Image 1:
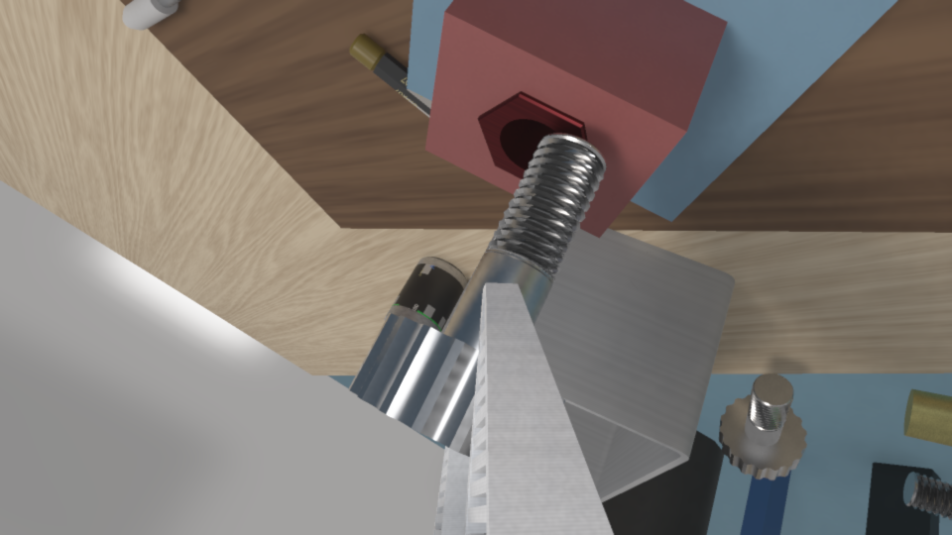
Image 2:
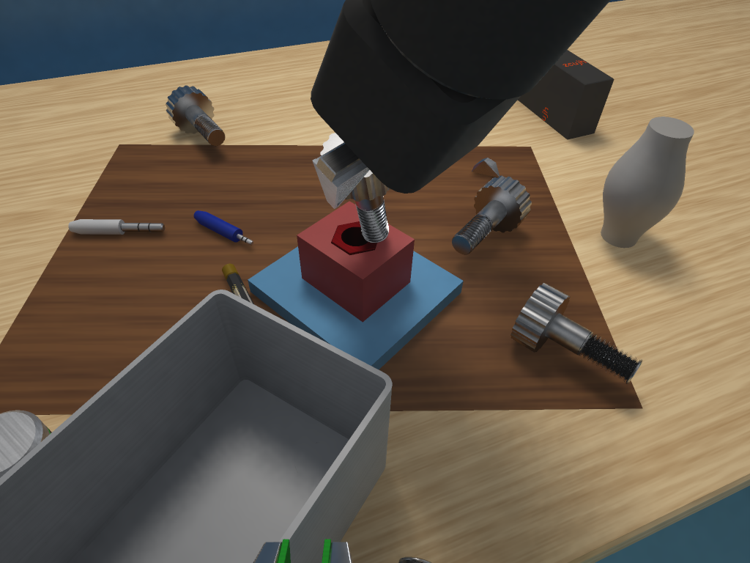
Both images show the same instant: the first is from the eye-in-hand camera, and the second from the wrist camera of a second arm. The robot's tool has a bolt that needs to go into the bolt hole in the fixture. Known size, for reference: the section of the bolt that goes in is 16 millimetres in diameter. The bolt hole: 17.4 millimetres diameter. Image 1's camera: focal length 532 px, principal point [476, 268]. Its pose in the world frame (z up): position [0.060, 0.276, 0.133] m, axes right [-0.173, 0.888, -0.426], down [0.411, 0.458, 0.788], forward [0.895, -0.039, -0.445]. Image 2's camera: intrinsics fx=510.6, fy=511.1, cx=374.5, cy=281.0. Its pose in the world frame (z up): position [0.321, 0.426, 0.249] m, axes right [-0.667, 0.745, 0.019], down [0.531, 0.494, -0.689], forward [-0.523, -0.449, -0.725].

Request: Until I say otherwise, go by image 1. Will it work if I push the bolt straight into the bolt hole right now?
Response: No. Tilt the bolt's tail end 13° toward the camera, pivoting on its tip. Shift the bolt 8.6 mm left and 7.8 mm away from the camera. Then slide it straight in.
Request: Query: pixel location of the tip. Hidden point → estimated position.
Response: [574, 154]
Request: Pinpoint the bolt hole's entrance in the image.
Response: [533, 148]
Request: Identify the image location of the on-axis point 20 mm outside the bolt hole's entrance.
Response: [499, 211]
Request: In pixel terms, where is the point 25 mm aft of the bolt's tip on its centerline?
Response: [526, 252]
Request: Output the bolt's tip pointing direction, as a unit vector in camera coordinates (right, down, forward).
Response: [0.44, -0.87, 0.23]
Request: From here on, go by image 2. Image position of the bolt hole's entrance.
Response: [355, 236]
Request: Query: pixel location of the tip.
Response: [375, 233]
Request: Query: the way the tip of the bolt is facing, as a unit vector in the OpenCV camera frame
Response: [0.12, 0.54, 0.83]
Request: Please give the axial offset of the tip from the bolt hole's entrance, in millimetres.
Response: 2.9
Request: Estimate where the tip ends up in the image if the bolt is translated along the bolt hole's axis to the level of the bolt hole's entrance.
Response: [375, 236]
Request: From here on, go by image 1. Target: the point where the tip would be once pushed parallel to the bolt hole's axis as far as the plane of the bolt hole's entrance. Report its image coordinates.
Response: [578, 145]
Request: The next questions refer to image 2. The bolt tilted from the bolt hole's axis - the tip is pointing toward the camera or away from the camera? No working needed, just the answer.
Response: away
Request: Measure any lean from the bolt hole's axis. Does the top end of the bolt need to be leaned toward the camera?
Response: No
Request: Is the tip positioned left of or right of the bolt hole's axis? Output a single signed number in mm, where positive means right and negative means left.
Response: 11.6
